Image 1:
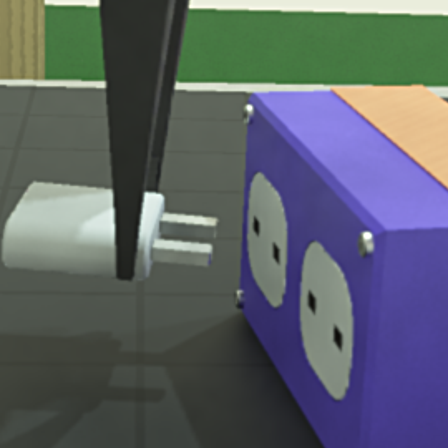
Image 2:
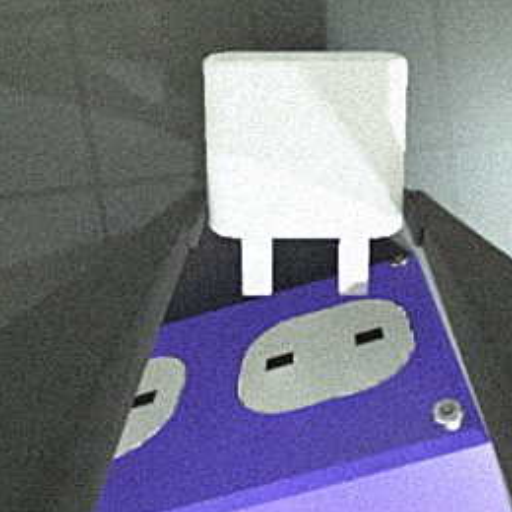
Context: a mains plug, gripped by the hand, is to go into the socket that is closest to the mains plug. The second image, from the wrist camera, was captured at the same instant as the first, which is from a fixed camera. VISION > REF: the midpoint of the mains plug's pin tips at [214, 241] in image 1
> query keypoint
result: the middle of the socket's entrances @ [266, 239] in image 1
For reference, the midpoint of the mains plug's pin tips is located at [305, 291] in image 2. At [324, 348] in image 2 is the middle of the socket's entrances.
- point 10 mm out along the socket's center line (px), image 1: [231, 241]
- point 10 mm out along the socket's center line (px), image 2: [311, 310]
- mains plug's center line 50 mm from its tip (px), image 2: [305, 80]
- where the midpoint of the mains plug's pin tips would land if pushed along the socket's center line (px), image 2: [324, 349]
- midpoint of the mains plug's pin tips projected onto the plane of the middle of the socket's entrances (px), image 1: [266, 239]
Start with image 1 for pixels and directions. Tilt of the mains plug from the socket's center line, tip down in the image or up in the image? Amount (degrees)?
down, 8°
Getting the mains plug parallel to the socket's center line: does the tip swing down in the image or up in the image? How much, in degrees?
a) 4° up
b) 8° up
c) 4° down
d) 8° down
b
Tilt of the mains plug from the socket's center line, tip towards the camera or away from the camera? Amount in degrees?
towards, 15°
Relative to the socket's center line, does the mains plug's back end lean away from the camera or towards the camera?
away
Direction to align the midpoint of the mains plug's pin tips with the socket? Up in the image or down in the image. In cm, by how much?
0.0 cm
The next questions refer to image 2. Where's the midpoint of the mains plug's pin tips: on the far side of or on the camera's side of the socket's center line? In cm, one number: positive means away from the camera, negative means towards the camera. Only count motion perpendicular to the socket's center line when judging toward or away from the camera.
0.0
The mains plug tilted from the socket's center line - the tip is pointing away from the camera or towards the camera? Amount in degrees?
away, 5°
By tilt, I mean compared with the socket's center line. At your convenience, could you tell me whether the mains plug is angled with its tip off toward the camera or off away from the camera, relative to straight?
Away
